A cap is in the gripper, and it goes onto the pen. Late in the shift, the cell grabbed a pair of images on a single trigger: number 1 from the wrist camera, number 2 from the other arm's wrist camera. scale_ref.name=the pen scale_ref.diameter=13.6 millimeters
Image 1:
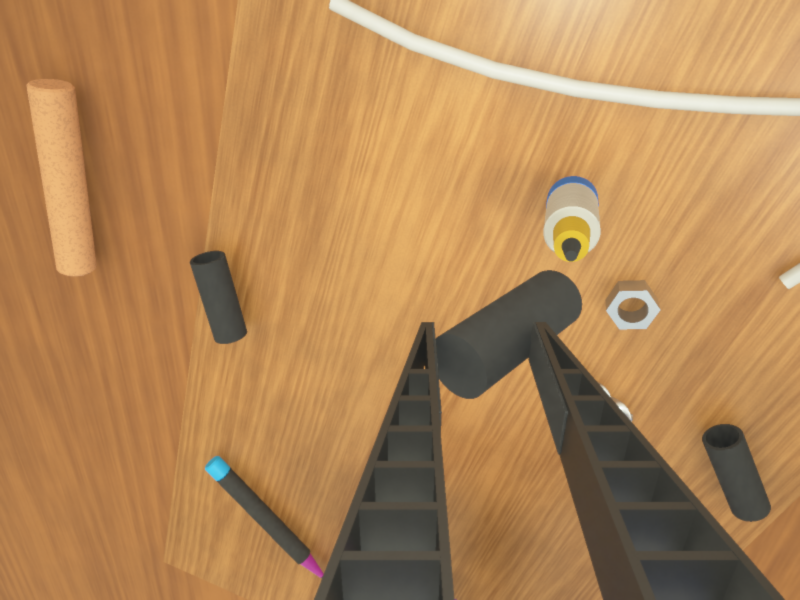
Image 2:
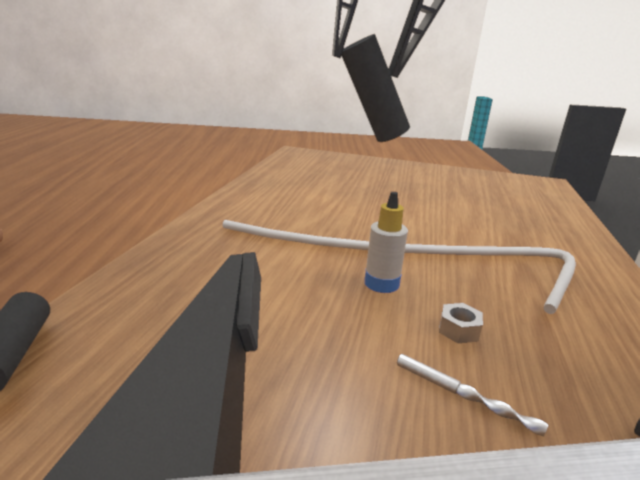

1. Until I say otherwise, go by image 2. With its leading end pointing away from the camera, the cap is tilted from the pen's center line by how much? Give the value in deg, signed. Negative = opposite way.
7.7
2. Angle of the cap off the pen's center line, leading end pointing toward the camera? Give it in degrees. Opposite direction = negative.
-7.7
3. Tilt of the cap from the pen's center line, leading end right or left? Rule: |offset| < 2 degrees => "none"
right
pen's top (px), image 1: (571, 256)
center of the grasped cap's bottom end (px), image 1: (555, 297)
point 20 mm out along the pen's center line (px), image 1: (570, 282)
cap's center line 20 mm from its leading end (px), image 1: (517, 324)
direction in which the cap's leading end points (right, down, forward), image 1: [0.68, -0.36, 0.63]
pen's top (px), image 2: (394, 192)
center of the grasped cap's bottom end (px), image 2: (393, 133)
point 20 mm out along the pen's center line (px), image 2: (399, 156)
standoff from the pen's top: 31 mm
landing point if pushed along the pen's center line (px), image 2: (386, 192)
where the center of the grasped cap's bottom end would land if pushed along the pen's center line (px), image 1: (558, 254)
